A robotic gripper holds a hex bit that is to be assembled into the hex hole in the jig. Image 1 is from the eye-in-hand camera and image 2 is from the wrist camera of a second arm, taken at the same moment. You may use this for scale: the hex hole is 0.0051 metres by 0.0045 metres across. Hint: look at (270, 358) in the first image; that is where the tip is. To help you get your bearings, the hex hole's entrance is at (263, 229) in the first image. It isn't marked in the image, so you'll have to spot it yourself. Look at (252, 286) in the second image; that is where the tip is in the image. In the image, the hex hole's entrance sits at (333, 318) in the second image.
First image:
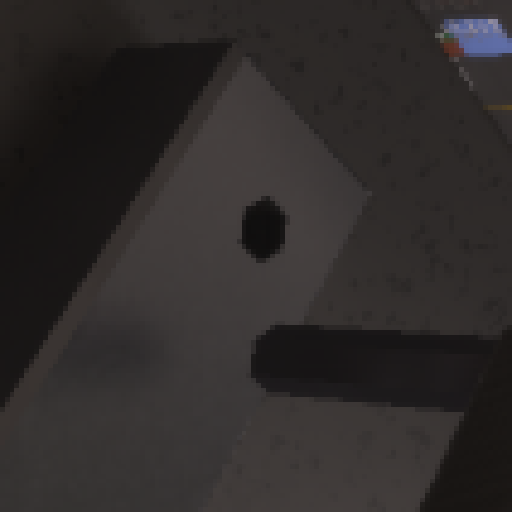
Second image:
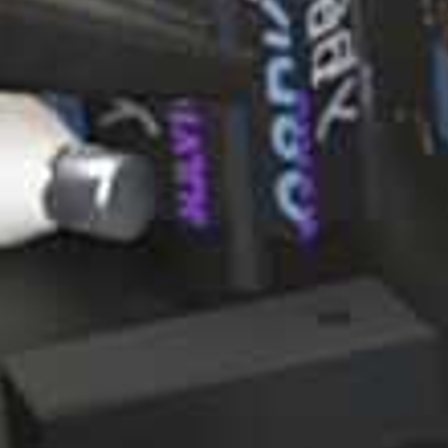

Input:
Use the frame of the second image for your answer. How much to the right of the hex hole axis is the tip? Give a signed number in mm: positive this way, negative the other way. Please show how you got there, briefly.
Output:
Tip at (252, 286), hex hole at (333, 318)
Gap along the axis ≈ 6.6 mm
Pushed straight in, it lands at (256, 338)
Its miss has a component of 78.2 px left
Scale that way ≈ 8.42 px/mm
Offset = 78.2 / 8.42 = 9.3 mm
Final answer: -9.3
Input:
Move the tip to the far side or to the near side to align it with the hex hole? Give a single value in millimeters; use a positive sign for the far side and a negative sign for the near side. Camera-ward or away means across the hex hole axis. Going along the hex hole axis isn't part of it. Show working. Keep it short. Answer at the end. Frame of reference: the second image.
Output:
The second image: tip at (252, 286), hex hole at (333, 318)
The first image: tip at (270, 358), hex hole at (263, 229)
Let g be the gap along the axis, d the offset away from the second image's camera, and s the offset to the right in the second image
s ≈ -9.3 mm
In the second image it looks 4.4 mm out along the axis: 0.92 g + 0.4 d + 0.01 s = 4.4
In the first image it looks 8.8 mm across the axis (down is positive): -0.8 d - 0.6 s = 8.8
Solving: g = 6.6 mm, d = -4.0 mm
Final answer: 4.0
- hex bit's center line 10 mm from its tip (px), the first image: (378, 366)
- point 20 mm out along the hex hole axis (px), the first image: (472, 234)
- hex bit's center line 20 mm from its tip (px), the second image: (237, 125)
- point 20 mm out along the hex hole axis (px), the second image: (321, 160)
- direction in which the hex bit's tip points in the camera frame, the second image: [0.08, 0.90, 0.42]
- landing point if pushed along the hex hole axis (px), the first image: (205, 353)
